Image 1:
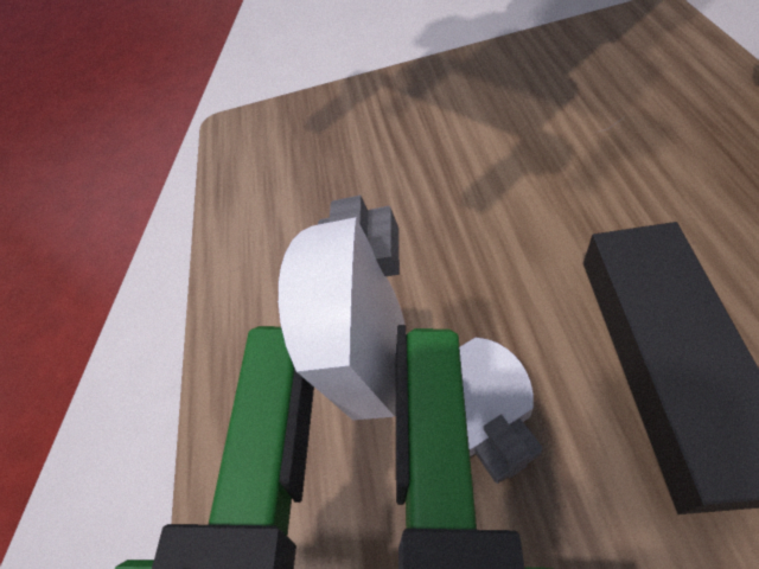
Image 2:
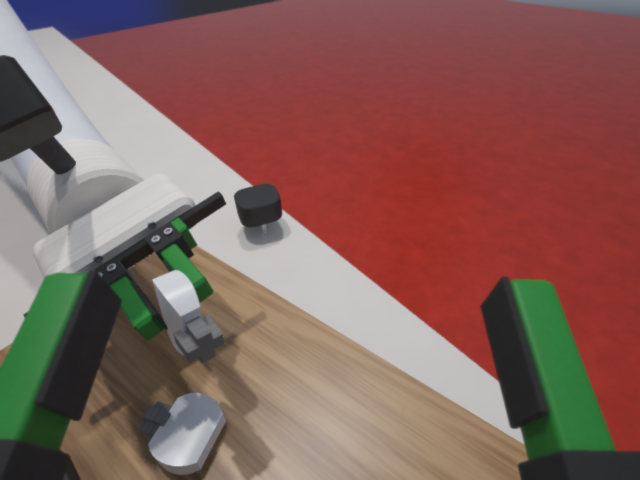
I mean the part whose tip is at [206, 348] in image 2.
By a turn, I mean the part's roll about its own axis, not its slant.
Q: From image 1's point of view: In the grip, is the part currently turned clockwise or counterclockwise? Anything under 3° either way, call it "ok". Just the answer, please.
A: Counterclockwise
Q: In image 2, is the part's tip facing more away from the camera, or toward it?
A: Toward
